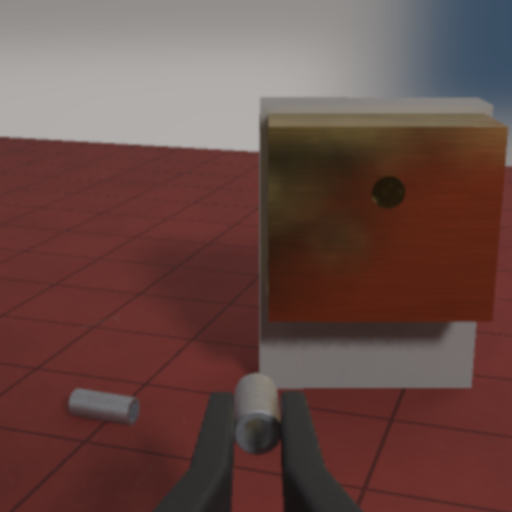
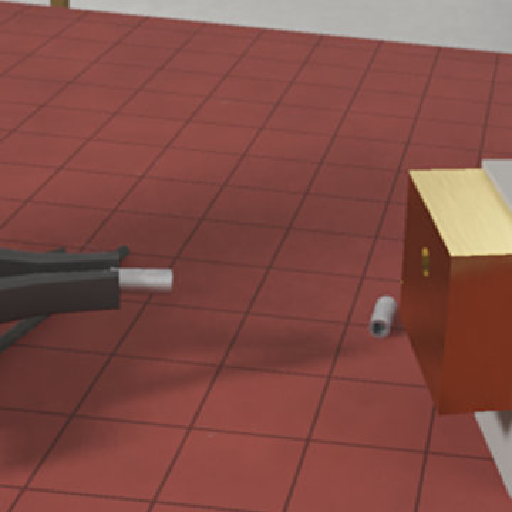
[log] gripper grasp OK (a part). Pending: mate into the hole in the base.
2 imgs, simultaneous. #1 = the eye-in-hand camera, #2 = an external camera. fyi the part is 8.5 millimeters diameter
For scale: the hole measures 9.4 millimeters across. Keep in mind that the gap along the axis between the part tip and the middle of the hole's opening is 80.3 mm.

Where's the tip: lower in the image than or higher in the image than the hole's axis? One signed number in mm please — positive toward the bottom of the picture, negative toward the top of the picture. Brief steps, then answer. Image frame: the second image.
Tip at x=170, y=282, hole at x=425, y=261
Gap along the axis ≈ 80.3 mm
Pushed straight in, it lands at x=399, y=272
Its miss has a component of 9.4 px toward the bottom of the picture
Scale that way ≈ 2.9 px/mm
Offset = 9.4 / 2.9 = 3.2 mm
So: 3.2

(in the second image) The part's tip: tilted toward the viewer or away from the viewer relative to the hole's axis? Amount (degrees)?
3 deg away

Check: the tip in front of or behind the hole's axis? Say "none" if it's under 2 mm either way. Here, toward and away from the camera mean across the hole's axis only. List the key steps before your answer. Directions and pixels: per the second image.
The second image: tip at x=170, y=282, hole at x=425, y=261
The first image: tip at x=255, y=393, hole at x=388, y=192
Let g be the gap along the axis, d the offset away from the second image's camera, and s the offset downward in the second image
s ≈ 3.2 mm
In the second image it looks 87.8 mm out along the axis: 0.98 g + 0.22 d = 87.8
In the first image it looks -43.5 mm across the axis (right is positive): -0.99 d - 0.1 s = -43.5
Solving: g = 79.8 mm, d = 43.6 mm
So: Behind
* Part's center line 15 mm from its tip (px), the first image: x=257, y=422
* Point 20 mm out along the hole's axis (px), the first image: x=399, y=209
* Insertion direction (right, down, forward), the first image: [-0.01, -0.30, 0.95]
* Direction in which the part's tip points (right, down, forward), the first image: [-0.02, -0.21, 0.98]
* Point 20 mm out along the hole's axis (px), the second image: x=365, y=264
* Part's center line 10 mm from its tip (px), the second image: x=140, y=281
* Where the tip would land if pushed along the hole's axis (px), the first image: x=256, y=271

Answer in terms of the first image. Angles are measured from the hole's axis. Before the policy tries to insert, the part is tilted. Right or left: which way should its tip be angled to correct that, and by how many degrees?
Right, 2 degrees

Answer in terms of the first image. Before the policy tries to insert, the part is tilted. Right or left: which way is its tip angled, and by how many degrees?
Left, 2 degrees

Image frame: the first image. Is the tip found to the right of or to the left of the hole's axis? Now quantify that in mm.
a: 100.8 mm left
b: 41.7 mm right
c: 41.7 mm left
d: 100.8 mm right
c

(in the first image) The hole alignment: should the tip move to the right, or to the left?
Right
